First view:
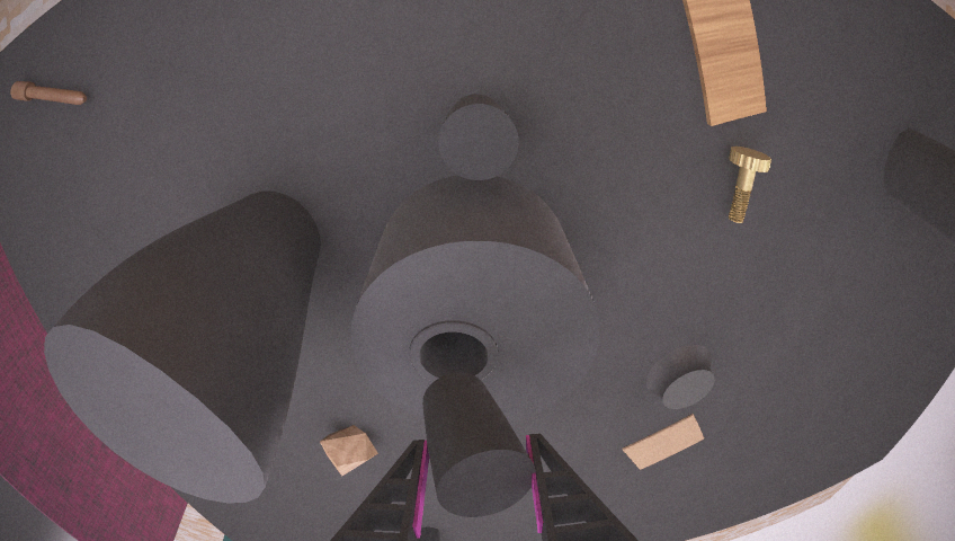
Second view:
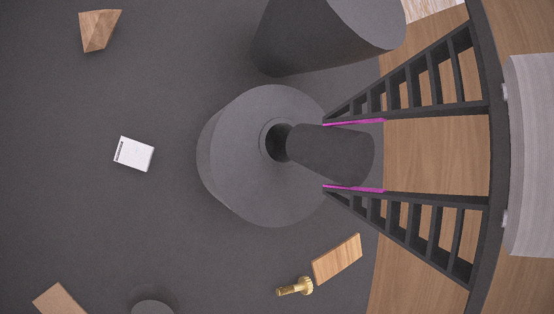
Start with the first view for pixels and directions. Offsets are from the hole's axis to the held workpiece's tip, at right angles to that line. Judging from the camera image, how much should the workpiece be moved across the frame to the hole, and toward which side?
0.9 mm toward the left

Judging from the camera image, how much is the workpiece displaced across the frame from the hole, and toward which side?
0.9 mm toward the right

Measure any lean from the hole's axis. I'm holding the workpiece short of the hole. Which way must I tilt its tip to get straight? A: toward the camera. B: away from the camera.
A

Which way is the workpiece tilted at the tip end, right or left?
Left
